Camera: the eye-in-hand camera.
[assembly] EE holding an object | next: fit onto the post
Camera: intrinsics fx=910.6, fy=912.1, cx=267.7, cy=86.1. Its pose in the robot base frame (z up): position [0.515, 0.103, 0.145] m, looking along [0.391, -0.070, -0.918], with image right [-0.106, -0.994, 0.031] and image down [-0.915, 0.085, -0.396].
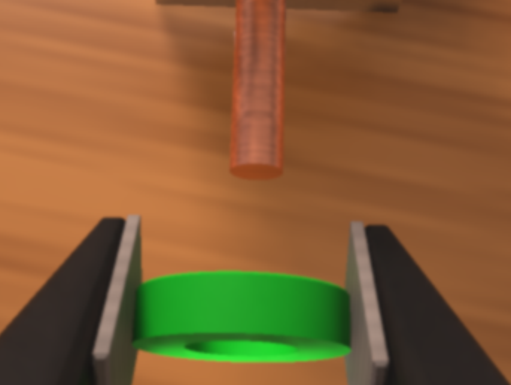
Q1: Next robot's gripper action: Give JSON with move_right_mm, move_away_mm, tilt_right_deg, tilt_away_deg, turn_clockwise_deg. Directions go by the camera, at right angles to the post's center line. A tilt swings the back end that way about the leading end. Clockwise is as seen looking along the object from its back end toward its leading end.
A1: {"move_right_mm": 1.0, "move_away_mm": 0.5, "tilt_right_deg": 0, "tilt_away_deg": 0, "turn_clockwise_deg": 0}

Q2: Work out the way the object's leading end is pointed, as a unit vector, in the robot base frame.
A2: [0.99, -0.13, 0.00]

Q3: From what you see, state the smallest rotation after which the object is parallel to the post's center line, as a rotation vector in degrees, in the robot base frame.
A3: [0, 0, 0]

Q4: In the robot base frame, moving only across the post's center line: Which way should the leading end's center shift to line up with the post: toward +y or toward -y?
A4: -y

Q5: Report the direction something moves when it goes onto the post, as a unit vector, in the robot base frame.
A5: [0.99, -0.13, 0.00]
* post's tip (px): (256, 172)
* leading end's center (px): (243, 292)
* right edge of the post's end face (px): (283, 172)
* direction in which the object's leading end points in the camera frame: [0.02, -0.92, 0.40]
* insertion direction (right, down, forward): [0.02, -0.92, 0.40]
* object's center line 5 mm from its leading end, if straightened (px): (241, 340)
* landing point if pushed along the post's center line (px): (247, 170)
